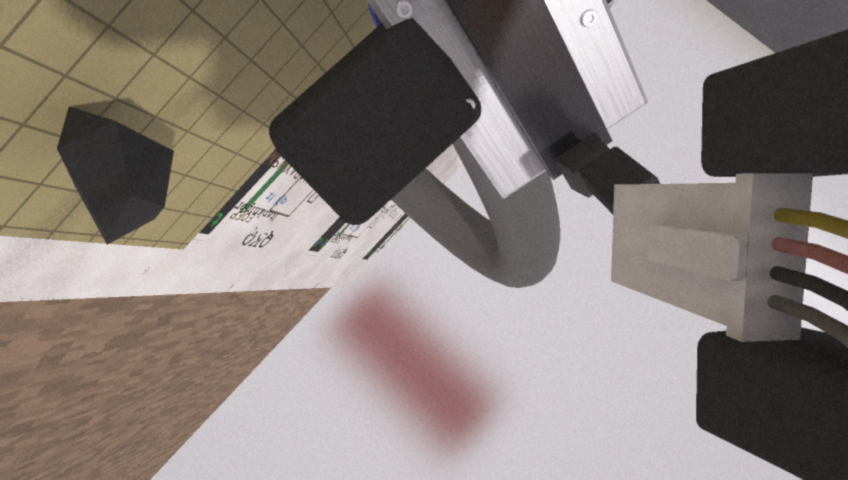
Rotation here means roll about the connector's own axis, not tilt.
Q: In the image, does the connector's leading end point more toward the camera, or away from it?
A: Away
